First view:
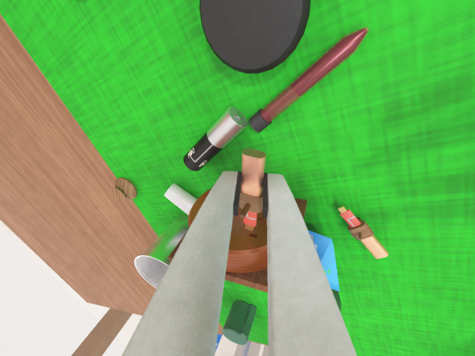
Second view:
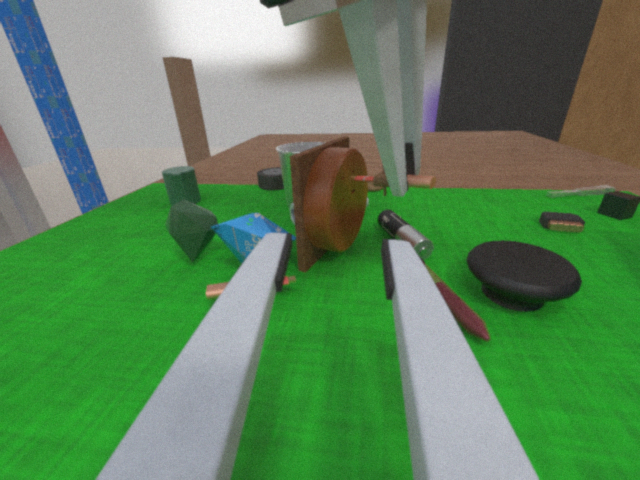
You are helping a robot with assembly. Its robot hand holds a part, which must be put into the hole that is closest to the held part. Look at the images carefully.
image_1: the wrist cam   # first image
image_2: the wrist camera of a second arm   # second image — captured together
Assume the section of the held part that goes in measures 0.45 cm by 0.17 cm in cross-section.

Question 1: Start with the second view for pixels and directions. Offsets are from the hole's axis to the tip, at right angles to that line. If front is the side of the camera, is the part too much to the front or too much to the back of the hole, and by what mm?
Too much to the back, 2 mm.
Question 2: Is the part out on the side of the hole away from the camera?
Yes
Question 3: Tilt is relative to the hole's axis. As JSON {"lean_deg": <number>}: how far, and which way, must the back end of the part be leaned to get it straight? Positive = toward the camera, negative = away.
{"lean_deg": -9}
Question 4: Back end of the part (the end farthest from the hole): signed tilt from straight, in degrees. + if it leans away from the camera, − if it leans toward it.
-9°
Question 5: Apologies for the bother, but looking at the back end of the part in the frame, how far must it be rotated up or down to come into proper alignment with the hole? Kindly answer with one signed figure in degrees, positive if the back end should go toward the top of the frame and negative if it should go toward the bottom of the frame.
-2°
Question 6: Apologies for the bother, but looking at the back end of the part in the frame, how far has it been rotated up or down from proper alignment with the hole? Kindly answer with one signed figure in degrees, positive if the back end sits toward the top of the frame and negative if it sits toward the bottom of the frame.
+2°
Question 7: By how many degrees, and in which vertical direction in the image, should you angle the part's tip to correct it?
2° up
